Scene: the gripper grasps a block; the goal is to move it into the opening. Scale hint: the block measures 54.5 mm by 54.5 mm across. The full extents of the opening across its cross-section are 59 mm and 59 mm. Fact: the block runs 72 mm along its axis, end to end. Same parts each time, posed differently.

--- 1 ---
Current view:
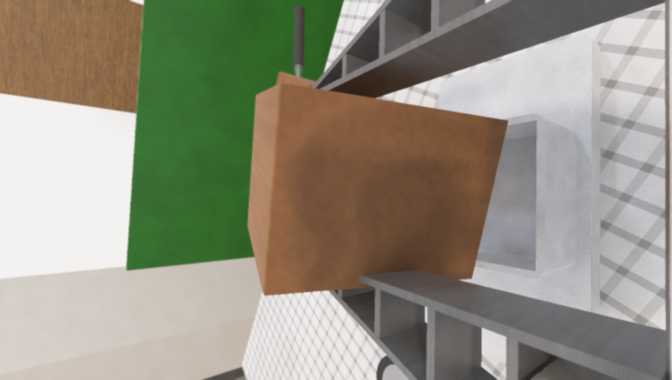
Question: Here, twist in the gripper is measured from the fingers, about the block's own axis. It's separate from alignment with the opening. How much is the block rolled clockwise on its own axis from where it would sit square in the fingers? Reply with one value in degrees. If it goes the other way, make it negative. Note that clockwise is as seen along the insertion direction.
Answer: +14

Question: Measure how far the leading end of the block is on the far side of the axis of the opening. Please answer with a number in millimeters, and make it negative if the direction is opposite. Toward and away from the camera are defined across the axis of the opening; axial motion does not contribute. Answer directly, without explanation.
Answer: -2.1

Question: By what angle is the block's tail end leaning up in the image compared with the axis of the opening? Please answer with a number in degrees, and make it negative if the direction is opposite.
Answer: 0

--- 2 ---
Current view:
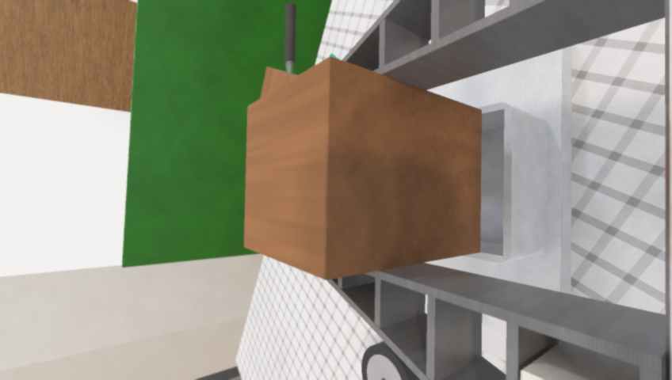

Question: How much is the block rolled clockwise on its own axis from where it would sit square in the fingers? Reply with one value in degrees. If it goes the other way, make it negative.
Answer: 0

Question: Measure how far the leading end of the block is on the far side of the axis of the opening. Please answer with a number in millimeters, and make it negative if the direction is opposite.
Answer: 0.0

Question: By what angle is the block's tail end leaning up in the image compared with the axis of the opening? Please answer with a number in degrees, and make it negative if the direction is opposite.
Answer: 0

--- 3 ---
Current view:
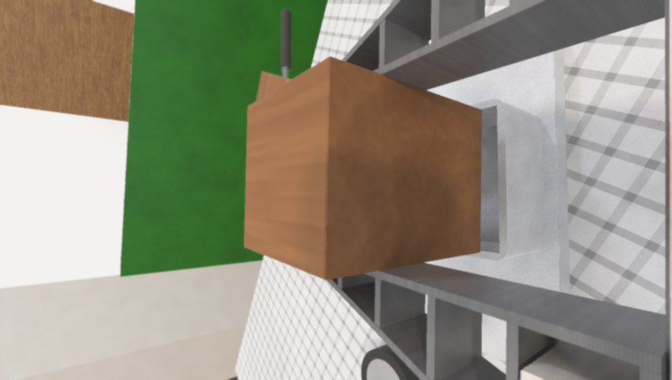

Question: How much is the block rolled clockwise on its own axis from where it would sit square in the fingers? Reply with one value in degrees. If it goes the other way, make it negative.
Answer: 0

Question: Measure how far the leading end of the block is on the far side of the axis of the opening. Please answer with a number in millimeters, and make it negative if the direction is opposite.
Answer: -0.8

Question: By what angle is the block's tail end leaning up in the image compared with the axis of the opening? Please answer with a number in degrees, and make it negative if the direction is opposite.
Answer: 0

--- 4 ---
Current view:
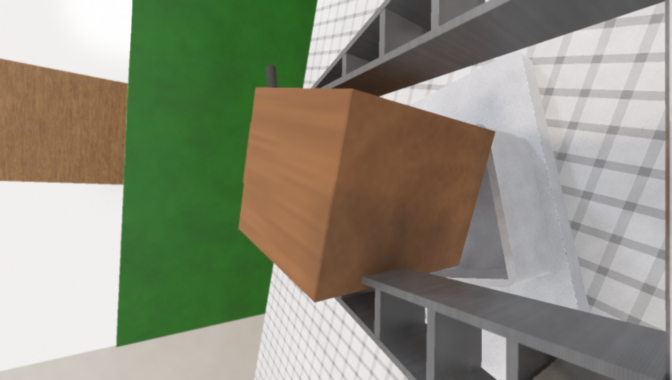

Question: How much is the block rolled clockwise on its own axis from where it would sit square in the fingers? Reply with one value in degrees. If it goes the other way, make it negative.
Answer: +15

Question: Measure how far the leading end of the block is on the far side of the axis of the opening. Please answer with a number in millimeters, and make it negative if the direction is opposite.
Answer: +1.4

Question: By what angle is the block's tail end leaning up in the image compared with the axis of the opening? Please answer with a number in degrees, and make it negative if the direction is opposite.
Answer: -1

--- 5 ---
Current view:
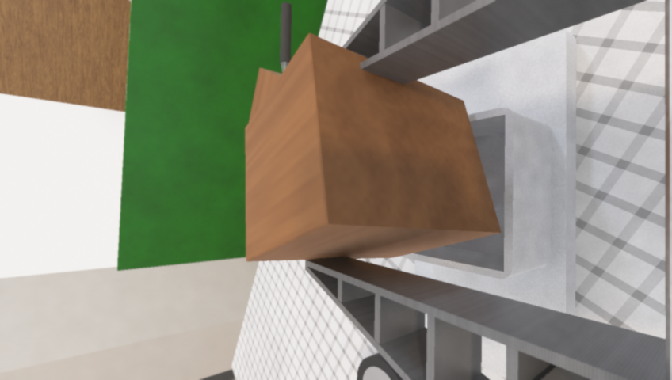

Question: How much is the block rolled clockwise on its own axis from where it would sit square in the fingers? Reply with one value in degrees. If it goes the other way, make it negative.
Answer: -19

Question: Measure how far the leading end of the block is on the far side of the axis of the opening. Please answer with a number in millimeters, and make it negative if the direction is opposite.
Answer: +1.8

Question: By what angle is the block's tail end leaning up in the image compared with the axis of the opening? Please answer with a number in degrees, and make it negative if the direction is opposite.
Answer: +4

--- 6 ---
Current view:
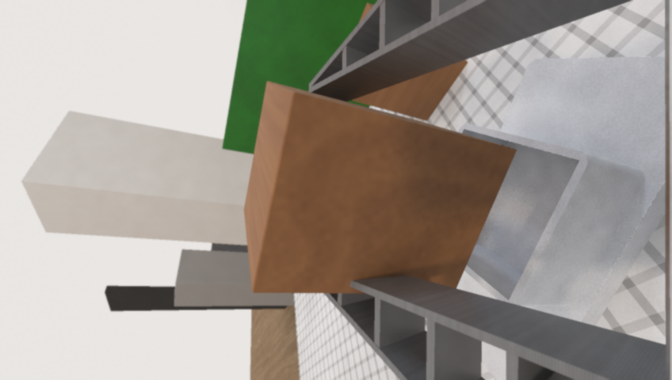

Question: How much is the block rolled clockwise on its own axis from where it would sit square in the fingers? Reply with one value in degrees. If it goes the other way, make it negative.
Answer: +22

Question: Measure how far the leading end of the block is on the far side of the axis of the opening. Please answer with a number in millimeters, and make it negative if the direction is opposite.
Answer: -1.9

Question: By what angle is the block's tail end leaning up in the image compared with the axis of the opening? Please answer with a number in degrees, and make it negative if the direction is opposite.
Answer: 0

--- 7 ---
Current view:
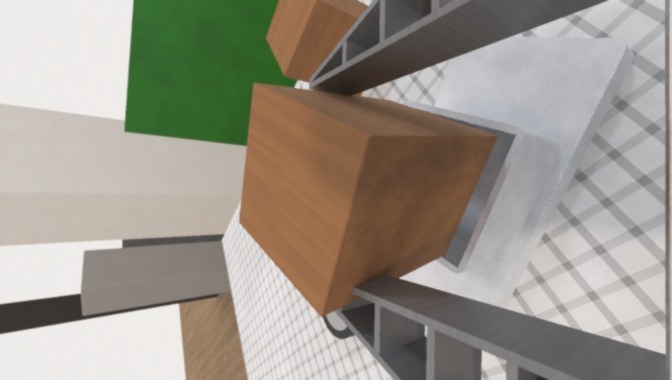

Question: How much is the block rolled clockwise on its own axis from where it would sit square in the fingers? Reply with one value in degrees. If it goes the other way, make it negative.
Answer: +26

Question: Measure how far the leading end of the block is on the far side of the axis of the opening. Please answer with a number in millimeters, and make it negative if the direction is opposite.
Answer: +2.0

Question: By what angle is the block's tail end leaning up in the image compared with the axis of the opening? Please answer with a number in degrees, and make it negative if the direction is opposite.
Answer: -8

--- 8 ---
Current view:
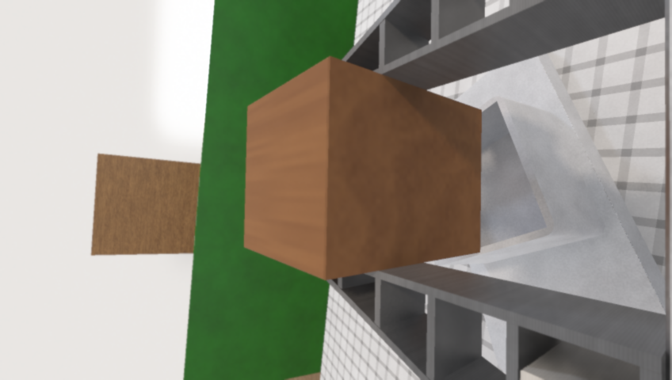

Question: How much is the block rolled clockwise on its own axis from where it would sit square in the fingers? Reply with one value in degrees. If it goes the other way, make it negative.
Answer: 0

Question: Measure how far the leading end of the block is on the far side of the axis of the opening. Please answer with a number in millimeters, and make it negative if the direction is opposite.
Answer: +0.2

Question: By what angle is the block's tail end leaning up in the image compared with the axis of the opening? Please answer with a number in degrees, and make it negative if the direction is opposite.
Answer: -1
